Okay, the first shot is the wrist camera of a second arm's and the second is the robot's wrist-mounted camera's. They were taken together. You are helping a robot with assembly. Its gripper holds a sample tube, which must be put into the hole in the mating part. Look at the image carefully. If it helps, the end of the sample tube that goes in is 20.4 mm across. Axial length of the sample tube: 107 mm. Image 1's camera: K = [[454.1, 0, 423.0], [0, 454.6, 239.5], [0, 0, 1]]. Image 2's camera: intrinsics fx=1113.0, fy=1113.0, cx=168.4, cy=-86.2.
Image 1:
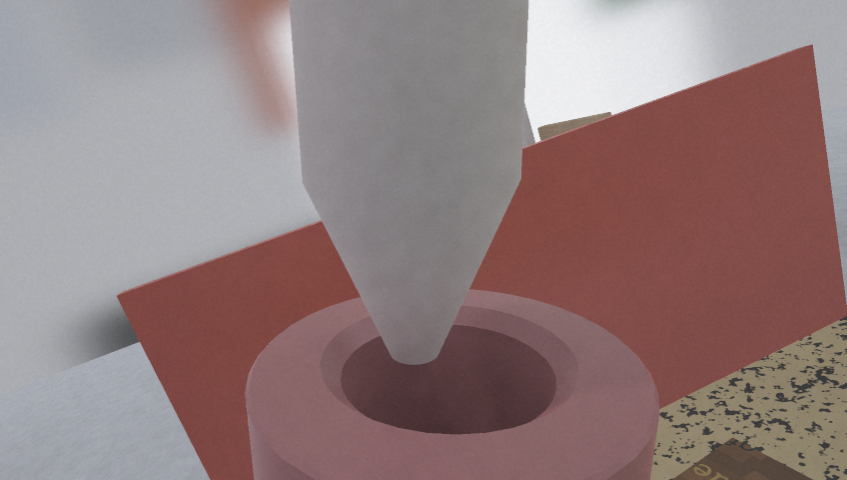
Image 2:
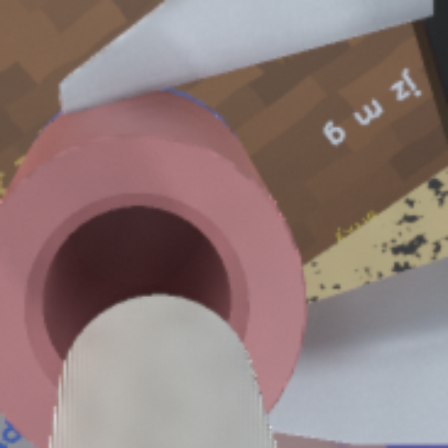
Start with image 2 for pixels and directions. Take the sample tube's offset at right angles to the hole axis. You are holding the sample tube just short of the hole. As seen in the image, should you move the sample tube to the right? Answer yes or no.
No
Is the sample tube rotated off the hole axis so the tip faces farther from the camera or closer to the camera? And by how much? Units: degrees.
0 degrees
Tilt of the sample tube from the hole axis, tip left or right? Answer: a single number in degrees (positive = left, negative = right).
0
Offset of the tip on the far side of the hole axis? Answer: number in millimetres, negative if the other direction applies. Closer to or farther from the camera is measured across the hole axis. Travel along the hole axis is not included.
3
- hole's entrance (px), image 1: x=447, y=352
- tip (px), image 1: x=414, y=352
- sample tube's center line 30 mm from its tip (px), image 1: x=410, y=46
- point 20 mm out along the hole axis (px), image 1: x=450, y=164
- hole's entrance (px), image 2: x=137, y=306
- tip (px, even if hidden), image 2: x=153, y=334
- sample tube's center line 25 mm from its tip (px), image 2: x=159, y=422
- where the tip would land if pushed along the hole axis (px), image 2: x=153, y=332
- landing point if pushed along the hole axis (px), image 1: x=414, y=357
